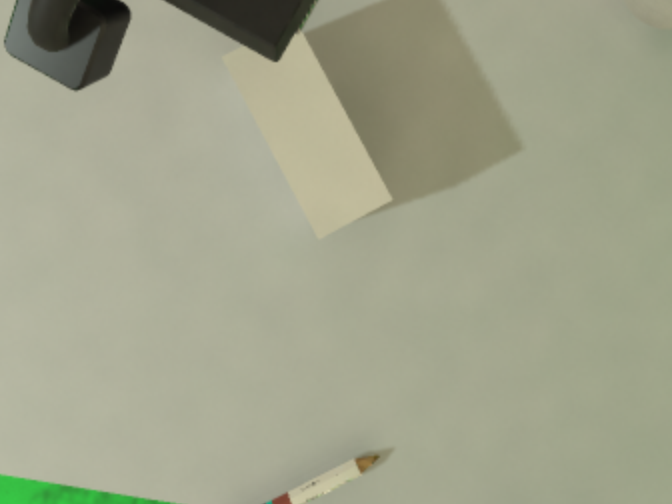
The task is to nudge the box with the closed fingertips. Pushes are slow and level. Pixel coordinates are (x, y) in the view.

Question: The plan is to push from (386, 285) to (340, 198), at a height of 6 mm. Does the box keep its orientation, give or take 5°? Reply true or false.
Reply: true

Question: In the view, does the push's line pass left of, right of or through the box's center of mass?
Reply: Through it

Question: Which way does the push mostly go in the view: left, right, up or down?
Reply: up
